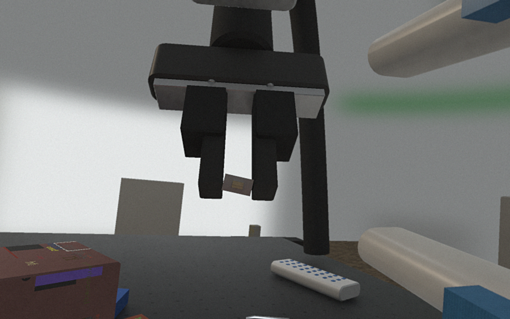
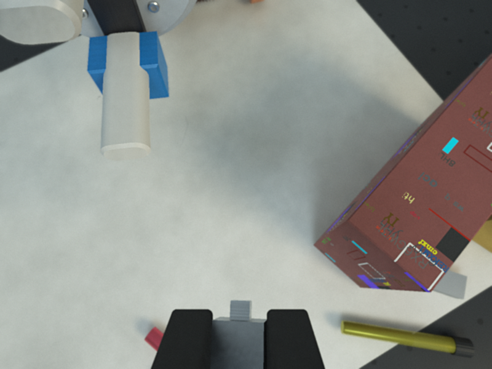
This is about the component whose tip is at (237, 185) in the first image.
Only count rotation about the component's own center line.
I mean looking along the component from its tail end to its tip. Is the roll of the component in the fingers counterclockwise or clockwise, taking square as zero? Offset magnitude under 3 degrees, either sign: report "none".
Counterclockwise

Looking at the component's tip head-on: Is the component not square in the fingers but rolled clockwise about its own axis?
Yes
